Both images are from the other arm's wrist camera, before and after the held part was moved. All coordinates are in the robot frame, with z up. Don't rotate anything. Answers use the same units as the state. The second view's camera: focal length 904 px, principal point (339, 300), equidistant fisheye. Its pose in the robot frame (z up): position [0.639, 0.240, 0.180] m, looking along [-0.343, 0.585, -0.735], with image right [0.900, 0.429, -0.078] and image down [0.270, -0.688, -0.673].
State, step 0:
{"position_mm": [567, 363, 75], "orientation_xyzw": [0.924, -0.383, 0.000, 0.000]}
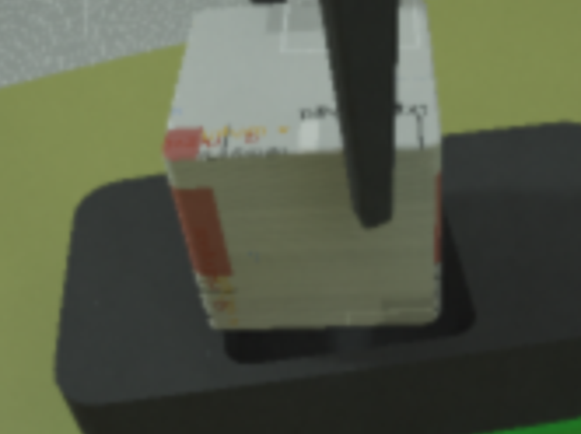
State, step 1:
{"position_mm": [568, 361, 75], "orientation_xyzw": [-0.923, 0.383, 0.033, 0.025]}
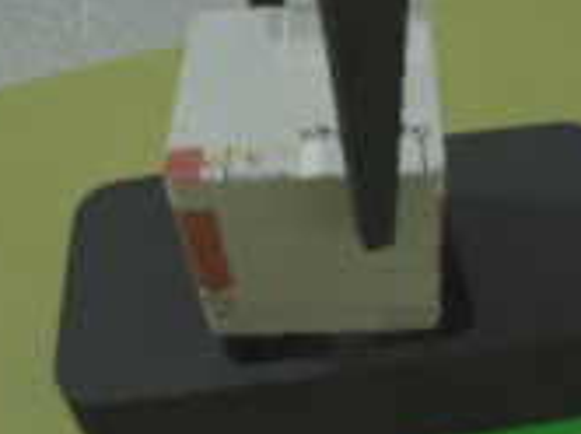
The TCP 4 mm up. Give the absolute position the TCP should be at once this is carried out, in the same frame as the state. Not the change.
[568, 361, 79]
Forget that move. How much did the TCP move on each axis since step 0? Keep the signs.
[1, -2, 0]
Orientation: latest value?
[-0.923, 0.383, 0.033, 0.025]
